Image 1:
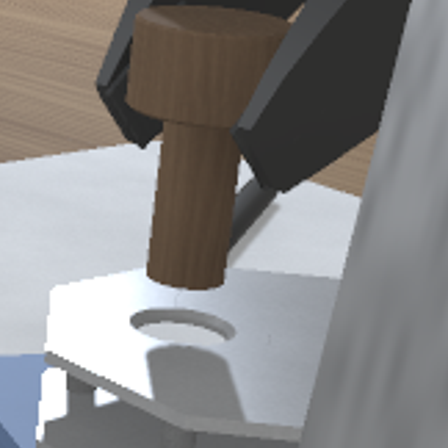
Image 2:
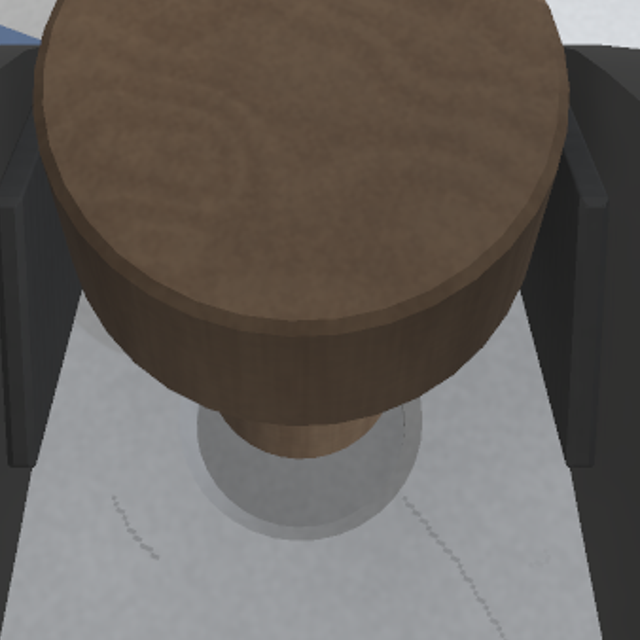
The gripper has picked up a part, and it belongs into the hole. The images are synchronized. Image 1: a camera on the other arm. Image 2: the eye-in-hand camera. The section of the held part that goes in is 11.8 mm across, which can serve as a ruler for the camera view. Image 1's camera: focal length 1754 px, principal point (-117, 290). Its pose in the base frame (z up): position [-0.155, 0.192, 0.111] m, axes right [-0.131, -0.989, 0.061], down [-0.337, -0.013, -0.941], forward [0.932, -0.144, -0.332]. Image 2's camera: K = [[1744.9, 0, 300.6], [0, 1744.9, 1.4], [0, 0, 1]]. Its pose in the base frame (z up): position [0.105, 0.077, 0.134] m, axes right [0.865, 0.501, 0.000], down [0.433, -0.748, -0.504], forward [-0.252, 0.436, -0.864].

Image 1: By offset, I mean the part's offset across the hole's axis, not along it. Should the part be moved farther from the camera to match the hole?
Yes
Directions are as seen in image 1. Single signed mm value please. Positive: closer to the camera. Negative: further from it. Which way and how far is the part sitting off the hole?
0.6
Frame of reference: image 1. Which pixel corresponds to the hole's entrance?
(182, 326)
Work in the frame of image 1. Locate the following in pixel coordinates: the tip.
(184, 277)
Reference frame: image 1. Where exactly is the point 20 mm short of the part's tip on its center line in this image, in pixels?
(200, 149)
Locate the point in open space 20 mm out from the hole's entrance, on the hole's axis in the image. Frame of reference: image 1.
(198, 201)
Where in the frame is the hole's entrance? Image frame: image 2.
(300, 416)
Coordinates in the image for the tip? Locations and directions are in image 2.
(301, 365)
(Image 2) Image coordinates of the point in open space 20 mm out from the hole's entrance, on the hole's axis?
(300, 312)
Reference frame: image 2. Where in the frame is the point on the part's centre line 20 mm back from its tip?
(301, 244)
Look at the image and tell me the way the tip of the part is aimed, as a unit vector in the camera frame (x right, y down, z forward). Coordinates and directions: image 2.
[0.00, 0.50, 0.86]
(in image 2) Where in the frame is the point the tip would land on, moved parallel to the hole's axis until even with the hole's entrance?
(301, 404)
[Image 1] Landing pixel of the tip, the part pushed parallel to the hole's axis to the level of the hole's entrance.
(178, 326)
